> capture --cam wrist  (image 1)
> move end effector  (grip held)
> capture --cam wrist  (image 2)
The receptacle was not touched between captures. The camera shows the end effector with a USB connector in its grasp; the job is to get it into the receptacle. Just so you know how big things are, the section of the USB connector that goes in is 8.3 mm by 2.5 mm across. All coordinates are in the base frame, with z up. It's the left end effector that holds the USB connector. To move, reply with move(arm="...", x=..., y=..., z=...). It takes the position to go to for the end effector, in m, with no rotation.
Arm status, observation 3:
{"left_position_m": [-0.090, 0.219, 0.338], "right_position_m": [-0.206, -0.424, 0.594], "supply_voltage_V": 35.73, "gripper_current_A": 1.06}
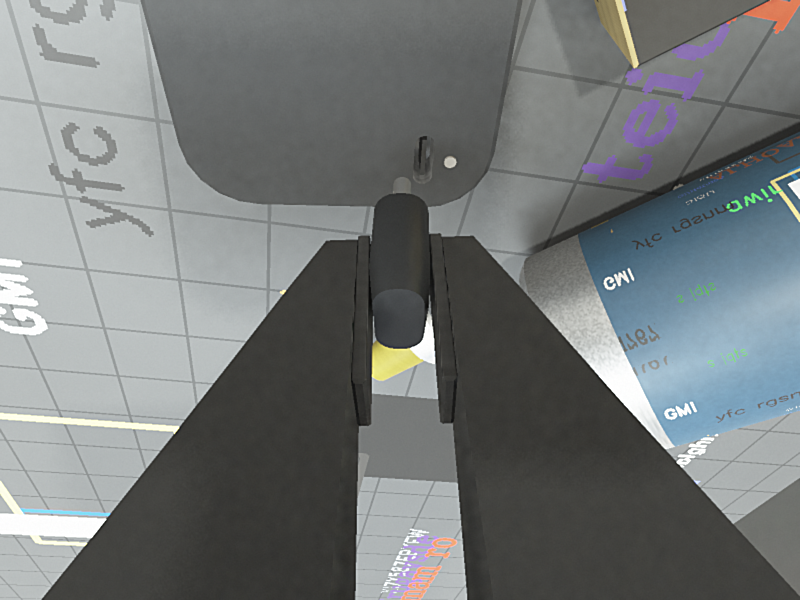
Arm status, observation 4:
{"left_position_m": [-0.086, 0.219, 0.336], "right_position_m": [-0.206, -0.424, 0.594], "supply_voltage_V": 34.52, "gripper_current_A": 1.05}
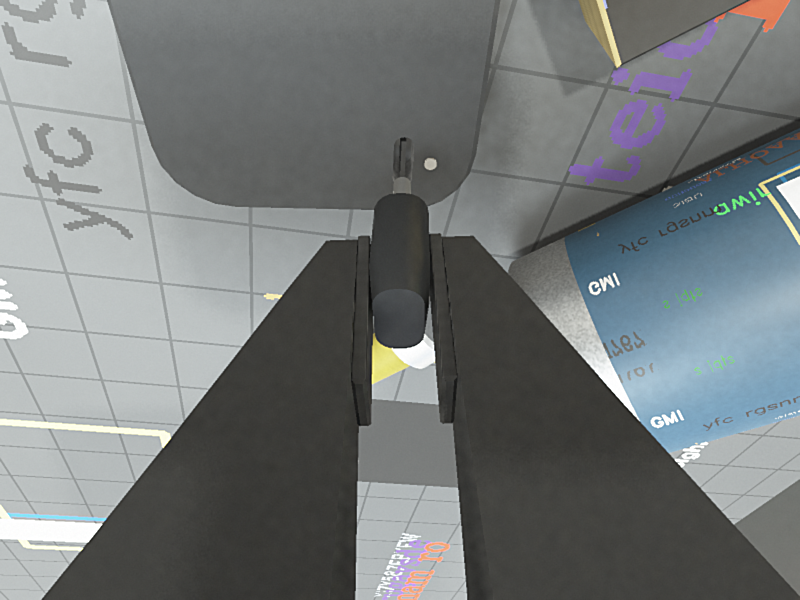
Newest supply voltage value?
34.52 V
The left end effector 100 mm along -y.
move(arm="left", x=-0.086, y=0.119, z=0.336)
